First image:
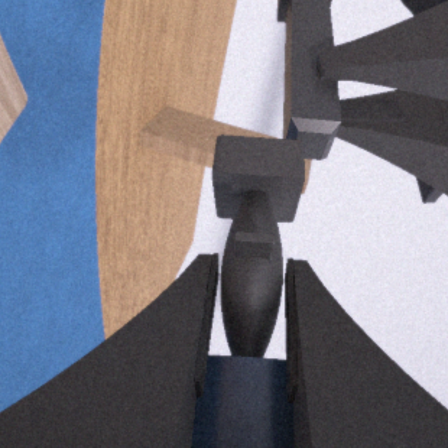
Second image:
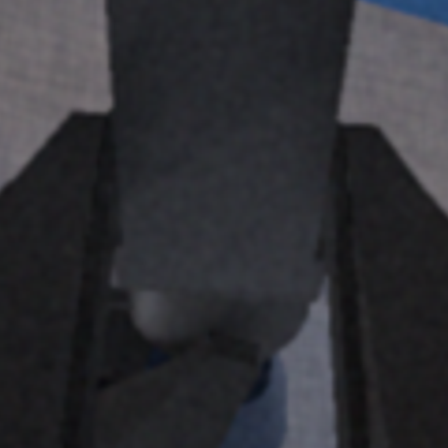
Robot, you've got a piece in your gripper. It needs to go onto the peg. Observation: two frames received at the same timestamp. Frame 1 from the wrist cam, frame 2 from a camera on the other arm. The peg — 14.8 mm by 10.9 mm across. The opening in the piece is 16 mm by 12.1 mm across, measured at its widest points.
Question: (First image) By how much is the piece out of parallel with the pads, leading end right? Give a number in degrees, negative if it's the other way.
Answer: 0

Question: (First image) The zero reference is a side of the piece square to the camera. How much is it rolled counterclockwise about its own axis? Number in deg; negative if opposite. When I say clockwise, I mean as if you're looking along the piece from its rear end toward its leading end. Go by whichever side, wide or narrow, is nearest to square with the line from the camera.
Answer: 0

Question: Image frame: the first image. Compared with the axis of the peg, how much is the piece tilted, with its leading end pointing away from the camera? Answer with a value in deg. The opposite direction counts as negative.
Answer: 0

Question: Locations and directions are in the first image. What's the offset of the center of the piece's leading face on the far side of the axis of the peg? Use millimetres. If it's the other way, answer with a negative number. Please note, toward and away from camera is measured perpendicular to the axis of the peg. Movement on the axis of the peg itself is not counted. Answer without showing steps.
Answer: -1

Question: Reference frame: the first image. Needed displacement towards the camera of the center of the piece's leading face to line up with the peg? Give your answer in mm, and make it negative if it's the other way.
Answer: -1
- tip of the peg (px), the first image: [310, 146]
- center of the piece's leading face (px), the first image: [258, 164]
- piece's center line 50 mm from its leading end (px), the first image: [244, 412]
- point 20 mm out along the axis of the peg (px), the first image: [311, 230]
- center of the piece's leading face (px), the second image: [222, 180]
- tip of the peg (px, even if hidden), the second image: [219, 246]
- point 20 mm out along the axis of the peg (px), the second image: [216, 344]
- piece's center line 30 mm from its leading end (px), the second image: [217, 319]
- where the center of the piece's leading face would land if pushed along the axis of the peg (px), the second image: [223, 146]
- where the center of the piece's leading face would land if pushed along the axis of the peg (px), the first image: [260, 142]
